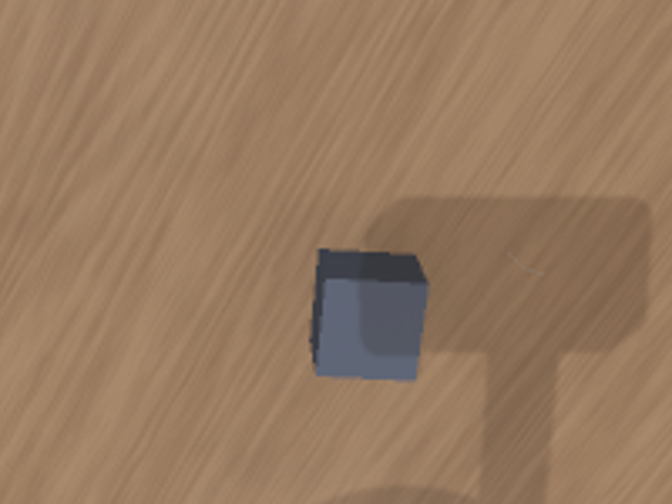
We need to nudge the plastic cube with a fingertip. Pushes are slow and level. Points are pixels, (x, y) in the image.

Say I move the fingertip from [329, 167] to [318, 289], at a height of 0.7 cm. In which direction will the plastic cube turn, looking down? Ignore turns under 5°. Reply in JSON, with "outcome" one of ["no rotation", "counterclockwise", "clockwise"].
{"outcome": "counterclockwise"}

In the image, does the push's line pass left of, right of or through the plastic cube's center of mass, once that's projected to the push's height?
Left of it
